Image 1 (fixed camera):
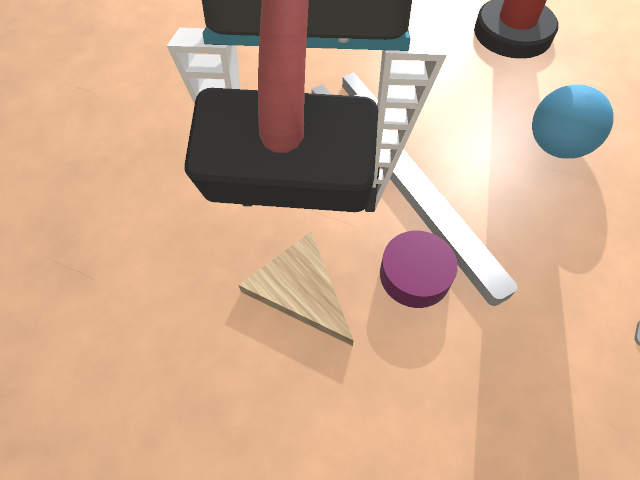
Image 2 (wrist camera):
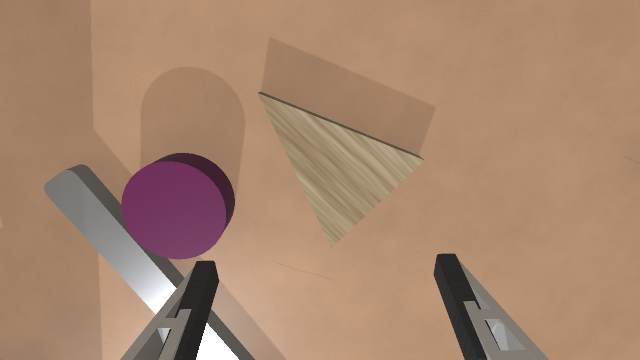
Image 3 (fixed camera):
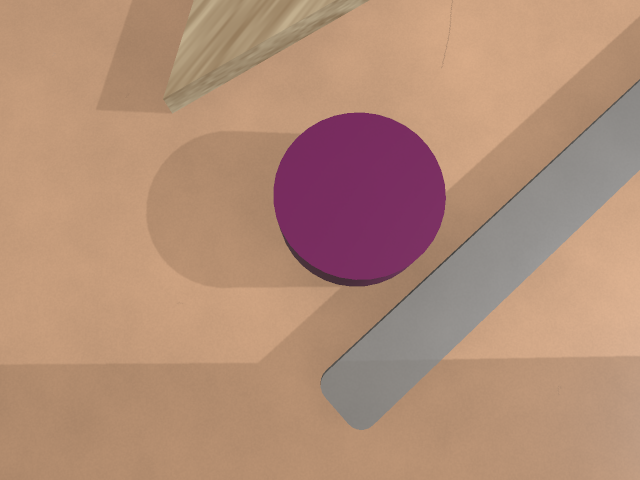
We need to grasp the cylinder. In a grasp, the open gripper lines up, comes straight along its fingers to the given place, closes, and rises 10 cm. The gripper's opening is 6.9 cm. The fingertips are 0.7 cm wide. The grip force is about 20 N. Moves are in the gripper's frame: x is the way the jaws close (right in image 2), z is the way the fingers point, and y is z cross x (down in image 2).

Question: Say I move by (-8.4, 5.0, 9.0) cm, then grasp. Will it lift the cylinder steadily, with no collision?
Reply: Yes.
